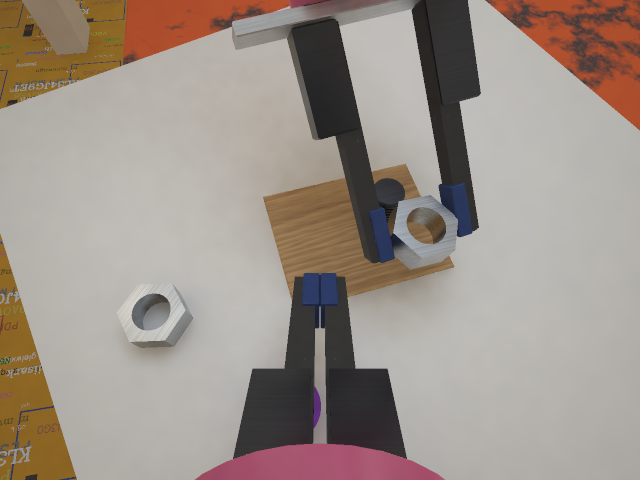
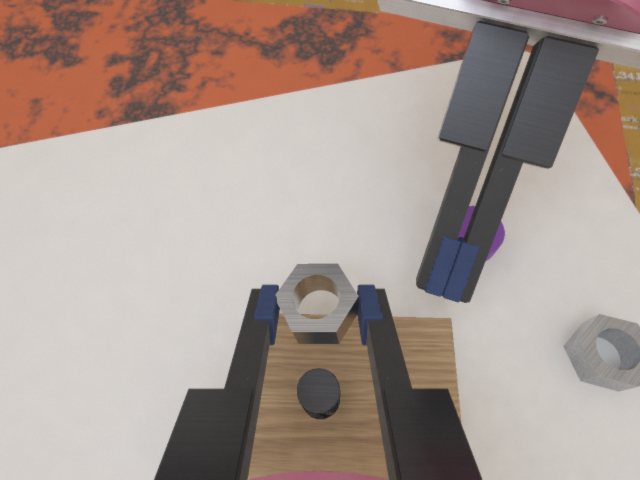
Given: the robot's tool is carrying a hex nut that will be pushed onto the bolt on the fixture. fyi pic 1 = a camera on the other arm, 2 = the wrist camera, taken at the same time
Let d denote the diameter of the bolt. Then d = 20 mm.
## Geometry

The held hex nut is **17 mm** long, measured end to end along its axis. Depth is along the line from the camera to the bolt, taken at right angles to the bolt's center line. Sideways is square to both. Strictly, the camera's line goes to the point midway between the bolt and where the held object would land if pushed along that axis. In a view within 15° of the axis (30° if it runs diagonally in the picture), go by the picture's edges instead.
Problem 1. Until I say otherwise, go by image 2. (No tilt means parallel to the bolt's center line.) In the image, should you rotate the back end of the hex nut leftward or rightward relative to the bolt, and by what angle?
Rightward, 5°

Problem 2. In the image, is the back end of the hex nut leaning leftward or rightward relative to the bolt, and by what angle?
Leftward, 5°

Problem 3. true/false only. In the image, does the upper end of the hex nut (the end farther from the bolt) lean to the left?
true

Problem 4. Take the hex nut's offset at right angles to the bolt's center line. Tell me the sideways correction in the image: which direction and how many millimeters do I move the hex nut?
Left, 1.0 mm

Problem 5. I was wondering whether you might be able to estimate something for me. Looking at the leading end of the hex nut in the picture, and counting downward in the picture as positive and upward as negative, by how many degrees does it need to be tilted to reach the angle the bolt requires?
-3°

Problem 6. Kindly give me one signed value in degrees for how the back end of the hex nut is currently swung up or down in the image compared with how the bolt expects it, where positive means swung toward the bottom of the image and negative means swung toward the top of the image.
-3°

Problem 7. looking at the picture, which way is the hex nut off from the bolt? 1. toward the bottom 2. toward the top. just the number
2

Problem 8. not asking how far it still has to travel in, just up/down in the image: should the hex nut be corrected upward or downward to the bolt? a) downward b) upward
a

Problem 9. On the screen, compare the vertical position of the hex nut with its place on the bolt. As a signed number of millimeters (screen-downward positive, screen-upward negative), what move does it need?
+35.0 mm
